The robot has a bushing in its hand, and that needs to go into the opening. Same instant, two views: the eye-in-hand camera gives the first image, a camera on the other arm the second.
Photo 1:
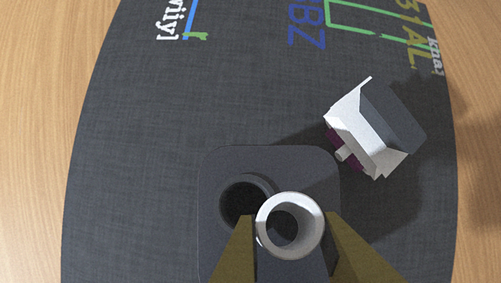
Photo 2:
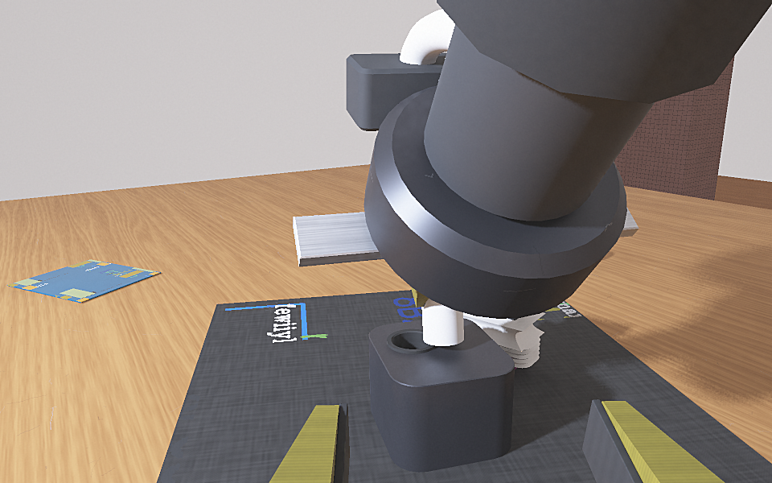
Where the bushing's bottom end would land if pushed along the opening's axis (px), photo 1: (279, 227)
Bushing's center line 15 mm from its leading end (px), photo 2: (442, 306)
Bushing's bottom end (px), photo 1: (279, 228)
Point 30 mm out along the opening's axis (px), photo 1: (244, 206)
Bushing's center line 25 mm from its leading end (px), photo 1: (290, 225)
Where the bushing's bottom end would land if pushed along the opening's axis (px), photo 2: (443, 343)
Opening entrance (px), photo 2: (412, 339)
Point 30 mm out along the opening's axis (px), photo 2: (412, 277)
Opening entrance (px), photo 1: (245, 205)
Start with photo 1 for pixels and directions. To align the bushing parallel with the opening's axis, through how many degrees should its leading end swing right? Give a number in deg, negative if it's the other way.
-1
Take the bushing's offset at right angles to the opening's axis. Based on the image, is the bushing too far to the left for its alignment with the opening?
No
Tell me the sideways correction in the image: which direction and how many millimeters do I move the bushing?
Left, 12 mm
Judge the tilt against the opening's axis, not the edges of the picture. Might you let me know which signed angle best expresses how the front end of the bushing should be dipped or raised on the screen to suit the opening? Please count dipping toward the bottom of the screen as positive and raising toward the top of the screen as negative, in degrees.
-7°
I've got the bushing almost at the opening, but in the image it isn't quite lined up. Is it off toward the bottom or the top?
bottom
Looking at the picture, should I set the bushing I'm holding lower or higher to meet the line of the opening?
higher
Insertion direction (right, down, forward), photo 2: [0.02, 0.96, 0.27]
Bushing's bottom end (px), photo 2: (443, 339)
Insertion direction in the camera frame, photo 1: [-0.01, 0.23, 0.97]
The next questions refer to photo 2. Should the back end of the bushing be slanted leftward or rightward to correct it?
It should be slanted rightward.
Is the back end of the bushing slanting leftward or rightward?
It slants leftward.
